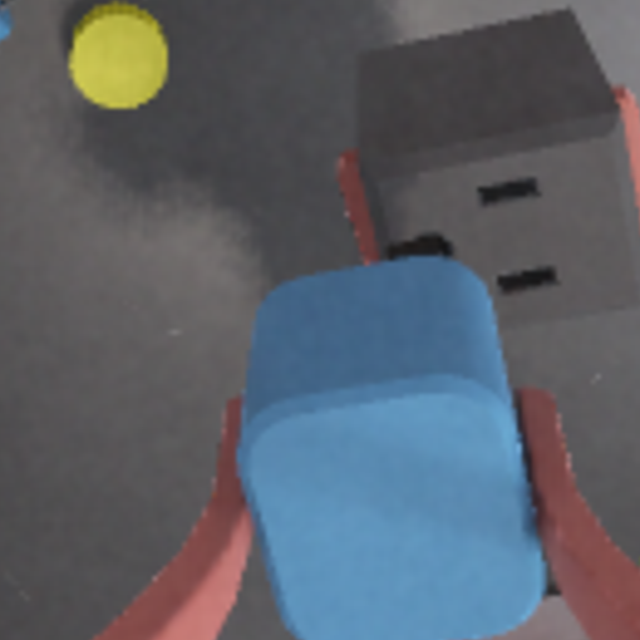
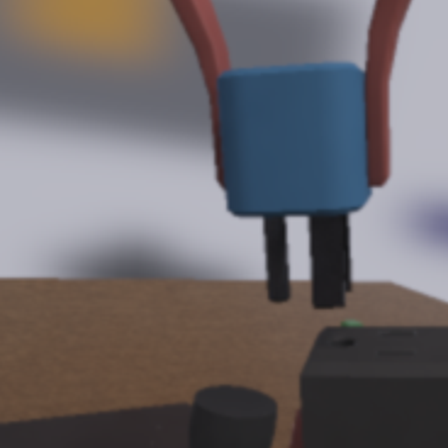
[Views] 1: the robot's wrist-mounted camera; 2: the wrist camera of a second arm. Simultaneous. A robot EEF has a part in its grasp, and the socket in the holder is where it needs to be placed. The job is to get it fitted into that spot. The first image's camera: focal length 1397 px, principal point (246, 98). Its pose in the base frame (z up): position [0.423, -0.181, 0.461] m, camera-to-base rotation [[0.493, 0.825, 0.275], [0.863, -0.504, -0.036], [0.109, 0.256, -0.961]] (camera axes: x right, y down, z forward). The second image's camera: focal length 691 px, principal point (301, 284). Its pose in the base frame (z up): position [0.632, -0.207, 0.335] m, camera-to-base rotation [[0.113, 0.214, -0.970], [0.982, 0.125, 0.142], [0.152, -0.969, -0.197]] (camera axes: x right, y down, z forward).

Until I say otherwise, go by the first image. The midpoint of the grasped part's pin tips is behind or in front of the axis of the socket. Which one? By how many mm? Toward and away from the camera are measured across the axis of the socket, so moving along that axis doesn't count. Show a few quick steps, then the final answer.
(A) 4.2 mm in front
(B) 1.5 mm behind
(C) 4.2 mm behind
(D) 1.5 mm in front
The first image: leading end at (382, 297), socket at (476, 244)
The second image: leading end at (308, 300), socket at (371, 342)
Let g be the gap along the axis, d the offset away from the first image's camera, and s the offset to the right in the first image
s ≈ -12.3 mm
In the first image it looks 4.5 mm out along the axis: 0.45 g + 0.89 d + 0.07 s = 4.5
In the second image it looks 8.7 mm out along the axis: 0.95 g - 0.3 d - 0.05 s = 8.7
Solving: g = 9.0 mm, d = 1.5 mm
Final answer: B
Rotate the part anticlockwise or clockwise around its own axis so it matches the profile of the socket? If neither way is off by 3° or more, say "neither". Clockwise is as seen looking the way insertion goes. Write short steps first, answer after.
Across its leading end, its midline runs from (317, 309) to (449, 285)
Matched to the socket, that would run from (317, 309) to (448, 285)
So it's rolled about 1° clockwise
Final answer: neither
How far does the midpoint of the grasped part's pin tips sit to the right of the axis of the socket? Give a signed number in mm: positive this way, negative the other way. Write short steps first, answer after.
Leading end at (382, 297), socket at (476, 244)
Gap along the axis ≈ 8.9 mm
Pushed straight in, it lands at (381, 263)
Its miss has a component of 96.8 px to the left
Scale that way ≈ 7.88 px/mm
Offset = 96.8 / 7.88 = 12.3 mm
Final answer: -12.3
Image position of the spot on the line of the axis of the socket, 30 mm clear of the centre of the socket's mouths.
(500, 371)
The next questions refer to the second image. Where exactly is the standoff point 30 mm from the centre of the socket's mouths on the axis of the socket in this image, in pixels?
(366, 192)
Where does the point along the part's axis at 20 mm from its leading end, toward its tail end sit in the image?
(302, 200)
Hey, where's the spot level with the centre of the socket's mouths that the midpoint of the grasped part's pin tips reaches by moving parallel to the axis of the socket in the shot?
(310, 342)
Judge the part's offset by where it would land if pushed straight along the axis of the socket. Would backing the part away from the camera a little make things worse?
Yes
